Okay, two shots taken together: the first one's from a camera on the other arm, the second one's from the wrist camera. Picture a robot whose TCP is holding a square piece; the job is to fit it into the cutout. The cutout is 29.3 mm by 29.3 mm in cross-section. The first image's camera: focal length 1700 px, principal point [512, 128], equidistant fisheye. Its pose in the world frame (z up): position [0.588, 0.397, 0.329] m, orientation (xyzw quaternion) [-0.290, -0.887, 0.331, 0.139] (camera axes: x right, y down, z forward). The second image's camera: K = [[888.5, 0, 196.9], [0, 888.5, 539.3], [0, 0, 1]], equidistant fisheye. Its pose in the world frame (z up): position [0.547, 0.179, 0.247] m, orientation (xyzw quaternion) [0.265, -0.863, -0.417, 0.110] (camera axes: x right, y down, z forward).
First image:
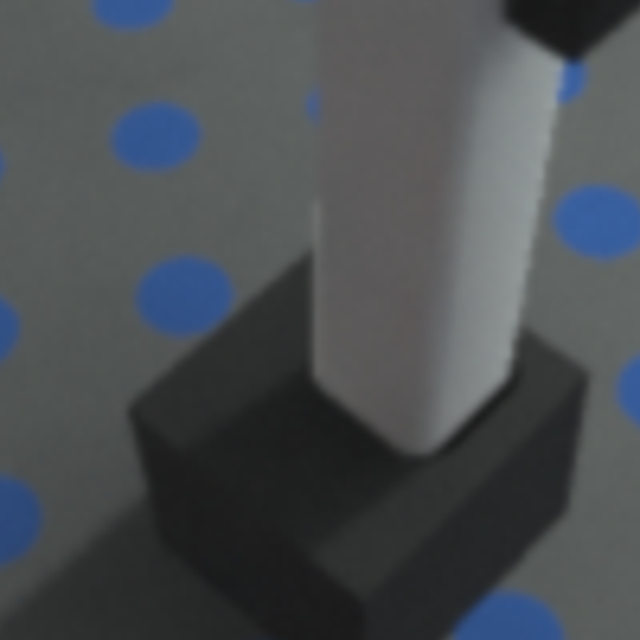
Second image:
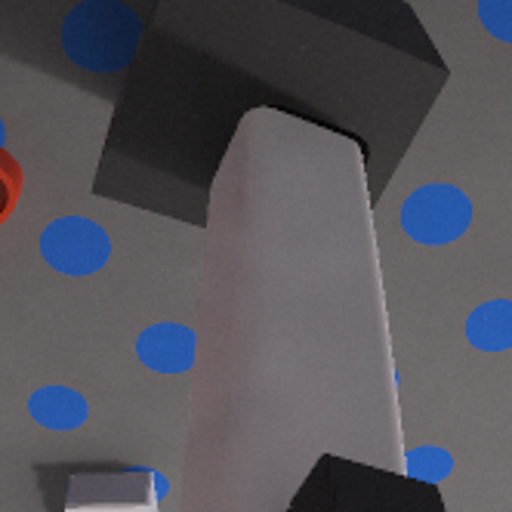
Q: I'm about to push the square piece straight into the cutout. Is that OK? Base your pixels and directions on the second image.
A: No. Swing the square piece's tail end 2.2° right and 2.8° towards the camera, pivoting on its tip. Move the square piece 2.3 mm right and 2.2 mm away from the camera. Then guide it straight in.
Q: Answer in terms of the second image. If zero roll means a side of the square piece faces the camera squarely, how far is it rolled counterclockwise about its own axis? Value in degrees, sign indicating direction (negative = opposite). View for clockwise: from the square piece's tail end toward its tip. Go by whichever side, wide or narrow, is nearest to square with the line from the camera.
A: -24.6
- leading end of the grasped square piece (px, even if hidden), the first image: [411, 372]
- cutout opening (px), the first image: [425, 376]
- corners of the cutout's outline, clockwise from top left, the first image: [317, 381], [418, 290], [532, 370], [433, 469]
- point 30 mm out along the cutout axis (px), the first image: [427, 283]
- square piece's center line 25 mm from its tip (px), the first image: [417, 300]
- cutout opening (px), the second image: [294, 170]
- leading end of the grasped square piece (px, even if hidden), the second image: [285, 170]
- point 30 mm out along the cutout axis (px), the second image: [302, 235]
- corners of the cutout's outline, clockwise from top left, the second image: [260, 97], [377, 142], [325, 238], [214, 199]
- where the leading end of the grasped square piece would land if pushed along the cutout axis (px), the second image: [284, 163]
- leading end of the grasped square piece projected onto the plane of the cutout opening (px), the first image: [411, 384]
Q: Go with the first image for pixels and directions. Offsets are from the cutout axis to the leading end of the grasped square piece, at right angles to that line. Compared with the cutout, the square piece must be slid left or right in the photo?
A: Right
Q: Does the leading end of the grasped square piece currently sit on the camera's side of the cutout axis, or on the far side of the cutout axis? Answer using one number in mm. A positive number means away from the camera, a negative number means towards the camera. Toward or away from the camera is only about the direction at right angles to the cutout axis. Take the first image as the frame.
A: -1.8
